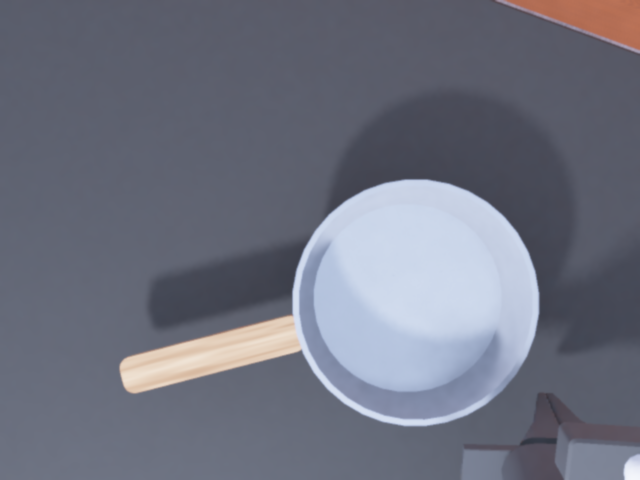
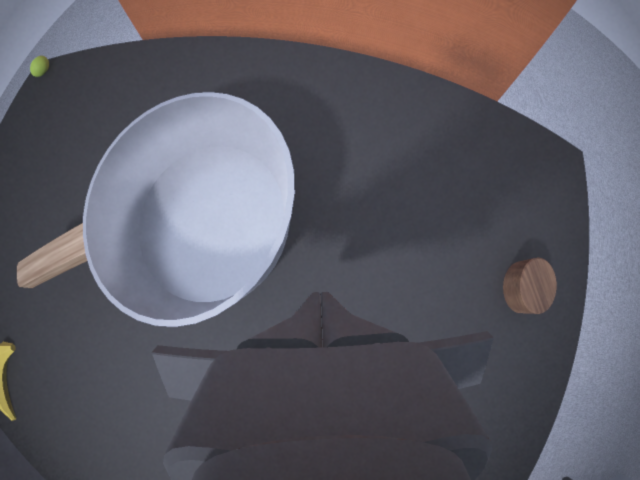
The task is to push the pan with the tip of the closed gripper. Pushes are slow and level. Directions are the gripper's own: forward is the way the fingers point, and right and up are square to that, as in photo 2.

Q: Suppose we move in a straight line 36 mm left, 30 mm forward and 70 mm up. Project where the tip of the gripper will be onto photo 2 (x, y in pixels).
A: (260, 176)

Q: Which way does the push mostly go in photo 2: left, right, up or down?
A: up

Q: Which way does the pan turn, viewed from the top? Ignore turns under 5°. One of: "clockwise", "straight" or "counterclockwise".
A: counterclockwise

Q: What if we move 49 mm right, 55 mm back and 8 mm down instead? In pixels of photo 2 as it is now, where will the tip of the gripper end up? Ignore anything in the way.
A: (435, 353)

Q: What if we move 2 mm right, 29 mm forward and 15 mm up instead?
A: (322, 257)
